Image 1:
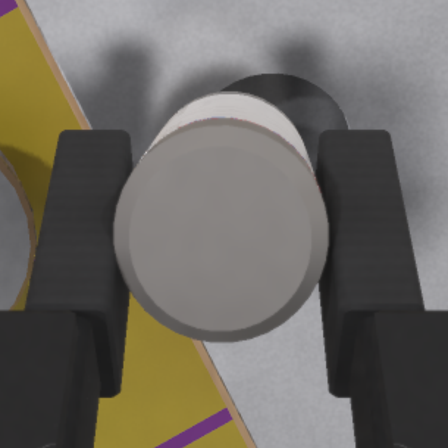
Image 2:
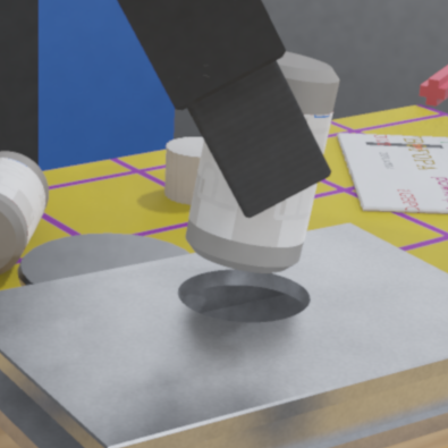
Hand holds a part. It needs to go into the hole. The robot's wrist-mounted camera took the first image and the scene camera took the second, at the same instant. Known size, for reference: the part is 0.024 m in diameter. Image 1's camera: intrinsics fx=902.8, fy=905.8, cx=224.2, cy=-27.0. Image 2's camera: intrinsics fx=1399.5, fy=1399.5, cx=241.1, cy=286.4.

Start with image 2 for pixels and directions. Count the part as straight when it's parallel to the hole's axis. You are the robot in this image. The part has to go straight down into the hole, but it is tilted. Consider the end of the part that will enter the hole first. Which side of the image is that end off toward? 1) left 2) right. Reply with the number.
1
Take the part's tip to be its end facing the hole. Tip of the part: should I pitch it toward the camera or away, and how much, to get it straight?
Away, 6°
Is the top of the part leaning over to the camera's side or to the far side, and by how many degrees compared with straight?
To the far side, 6 degrees.
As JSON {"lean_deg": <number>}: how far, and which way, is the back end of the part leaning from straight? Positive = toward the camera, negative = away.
{"lean_deg": -6}
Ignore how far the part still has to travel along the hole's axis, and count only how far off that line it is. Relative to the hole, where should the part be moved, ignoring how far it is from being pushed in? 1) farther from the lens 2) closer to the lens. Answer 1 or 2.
2
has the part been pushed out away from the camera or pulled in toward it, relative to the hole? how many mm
pushed out away from the camera, 7 mm
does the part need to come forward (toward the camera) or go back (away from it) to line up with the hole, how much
forward, 7 mm
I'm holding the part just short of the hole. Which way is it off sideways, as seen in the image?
Left.
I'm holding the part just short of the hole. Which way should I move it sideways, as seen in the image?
Right.
